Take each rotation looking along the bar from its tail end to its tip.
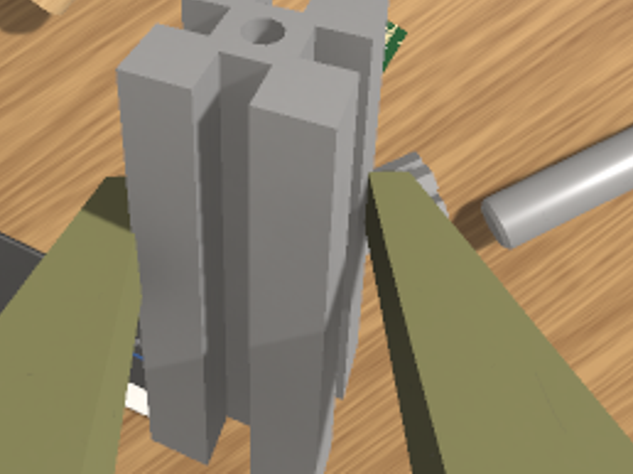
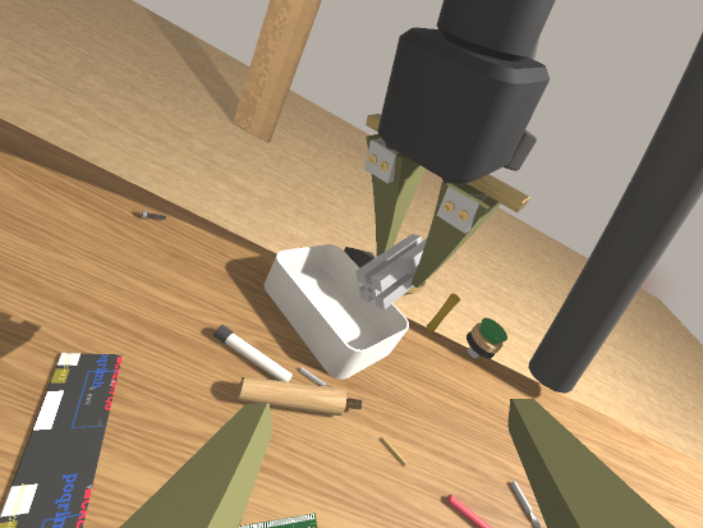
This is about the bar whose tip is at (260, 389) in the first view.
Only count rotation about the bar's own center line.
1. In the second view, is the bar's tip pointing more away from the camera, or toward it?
Toward
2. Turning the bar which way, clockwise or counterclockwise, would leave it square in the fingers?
Counterclockwise
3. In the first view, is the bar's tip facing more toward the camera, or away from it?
Away
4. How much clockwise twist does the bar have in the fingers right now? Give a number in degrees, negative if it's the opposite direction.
22.0
